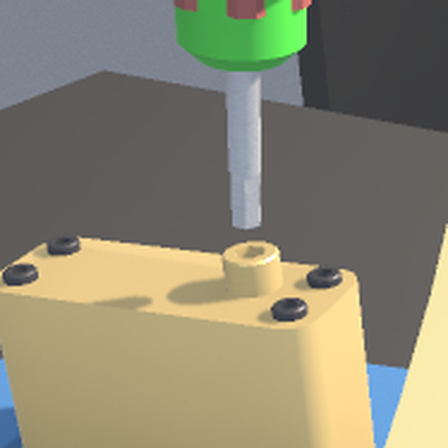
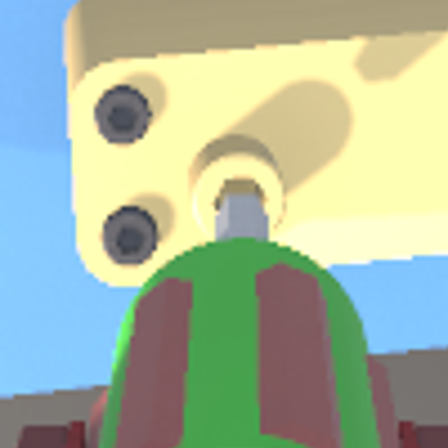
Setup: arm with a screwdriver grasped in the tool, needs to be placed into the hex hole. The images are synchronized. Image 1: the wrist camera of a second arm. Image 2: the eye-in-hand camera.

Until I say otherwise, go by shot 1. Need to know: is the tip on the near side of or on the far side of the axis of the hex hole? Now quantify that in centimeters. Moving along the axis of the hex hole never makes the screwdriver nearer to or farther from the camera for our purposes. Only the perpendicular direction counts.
near side, 0.07 cm

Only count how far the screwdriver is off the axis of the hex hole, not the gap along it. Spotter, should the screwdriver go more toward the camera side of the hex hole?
No

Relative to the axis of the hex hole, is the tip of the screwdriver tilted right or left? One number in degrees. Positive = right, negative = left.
-5

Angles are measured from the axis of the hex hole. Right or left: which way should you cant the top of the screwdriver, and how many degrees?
Left, 5 degrees

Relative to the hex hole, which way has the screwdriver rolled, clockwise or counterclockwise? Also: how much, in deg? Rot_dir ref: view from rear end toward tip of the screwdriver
clockwise, 4°

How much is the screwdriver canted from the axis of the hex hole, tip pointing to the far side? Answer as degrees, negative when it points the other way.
4

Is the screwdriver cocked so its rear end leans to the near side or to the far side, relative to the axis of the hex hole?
near side
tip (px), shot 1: [246, 223]
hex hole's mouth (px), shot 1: [249, 252]
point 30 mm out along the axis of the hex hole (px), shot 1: [227, 85]
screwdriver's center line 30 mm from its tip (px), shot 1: [242, 56]
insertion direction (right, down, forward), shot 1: [0.02, 0.90, 0.44]
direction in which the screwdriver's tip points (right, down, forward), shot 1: [-0.09, 0.88, 0.47]
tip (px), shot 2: [242, 216]
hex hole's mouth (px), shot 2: [240, 201]
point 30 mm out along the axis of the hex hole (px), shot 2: [281, 324]
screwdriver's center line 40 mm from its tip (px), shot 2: [242, 406]
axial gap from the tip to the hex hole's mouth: 0.56 cm
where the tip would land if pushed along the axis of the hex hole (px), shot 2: [235, 196]
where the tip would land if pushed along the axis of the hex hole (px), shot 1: [250, 253]
